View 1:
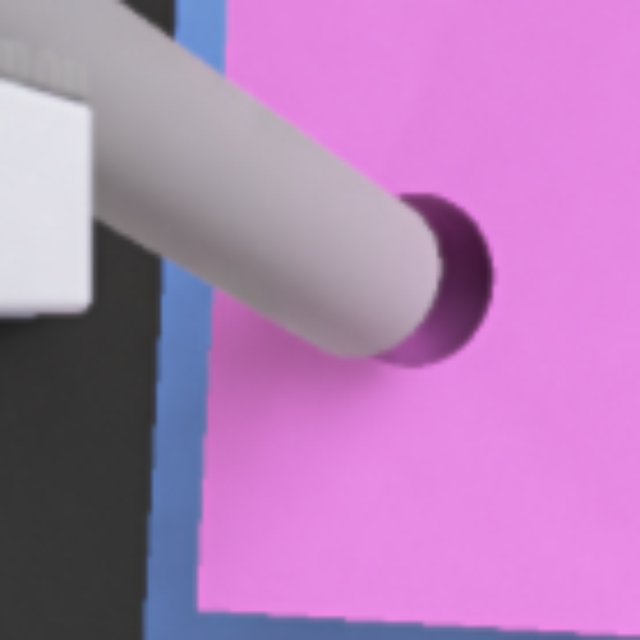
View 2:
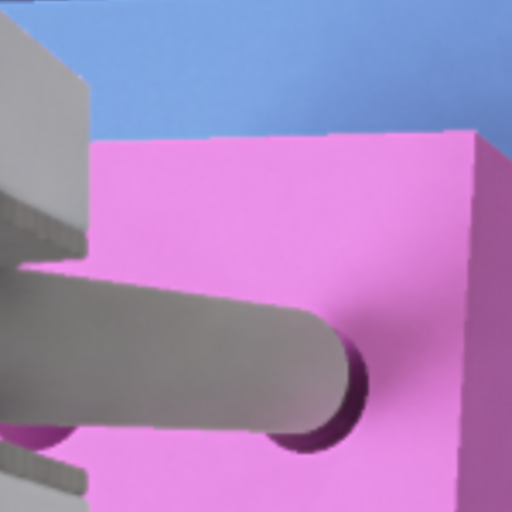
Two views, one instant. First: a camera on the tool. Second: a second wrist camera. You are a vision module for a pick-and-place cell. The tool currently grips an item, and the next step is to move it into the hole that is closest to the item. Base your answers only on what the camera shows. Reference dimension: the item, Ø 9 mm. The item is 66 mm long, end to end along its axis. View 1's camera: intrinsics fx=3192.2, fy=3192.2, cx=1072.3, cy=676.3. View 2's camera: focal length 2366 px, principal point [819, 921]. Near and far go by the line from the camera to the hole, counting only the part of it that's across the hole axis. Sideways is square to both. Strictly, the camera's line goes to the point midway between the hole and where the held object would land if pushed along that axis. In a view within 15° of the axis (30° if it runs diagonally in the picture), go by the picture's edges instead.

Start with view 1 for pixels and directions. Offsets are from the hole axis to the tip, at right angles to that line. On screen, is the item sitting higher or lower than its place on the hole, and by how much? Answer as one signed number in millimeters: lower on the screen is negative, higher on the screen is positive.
-0.7 mm
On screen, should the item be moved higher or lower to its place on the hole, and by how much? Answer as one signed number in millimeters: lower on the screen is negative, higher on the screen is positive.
+0.7 mm
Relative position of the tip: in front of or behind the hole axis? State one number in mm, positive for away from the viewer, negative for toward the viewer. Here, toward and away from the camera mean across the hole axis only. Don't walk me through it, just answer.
+0.7
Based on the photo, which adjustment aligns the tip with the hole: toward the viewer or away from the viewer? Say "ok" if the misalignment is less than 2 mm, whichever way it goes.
ok
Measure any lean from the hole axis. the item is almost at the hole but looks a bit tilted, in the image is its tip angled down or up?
its tip is angled down.
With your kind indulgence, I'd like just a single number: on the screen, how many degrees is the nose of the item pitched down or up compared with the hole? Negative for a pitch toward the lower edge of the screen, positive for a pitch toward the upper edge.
-10.0°
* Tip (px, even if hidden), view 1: [371, 282]
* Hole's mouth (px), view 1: [413, 280]
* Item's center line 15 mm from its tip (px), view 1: [232, 193]
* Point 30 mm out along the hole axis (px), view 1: [116, 202]
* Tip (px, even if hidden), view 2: [297, 371]
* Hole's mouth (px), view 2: [309, 389]
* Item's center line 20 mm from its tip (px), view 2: [155, 358]
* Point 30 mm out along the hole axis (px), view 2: [85, 284]
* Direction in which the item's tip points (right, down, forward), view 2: [0.25, -0.18, 0.95]
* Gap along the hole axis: 3.4 mm
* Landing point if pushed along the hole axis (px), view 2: [319, 381]
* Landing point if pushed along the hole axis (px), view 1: [400, 289]
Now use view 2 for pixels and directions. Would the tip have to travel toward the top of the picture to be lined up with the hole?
No
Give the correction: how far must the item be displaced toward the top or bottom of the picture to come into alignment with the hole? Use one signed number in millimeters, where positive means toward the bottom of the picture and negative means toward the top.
+0.8 mm
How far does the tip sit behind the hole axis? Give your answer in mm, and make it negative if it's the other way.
-0.5
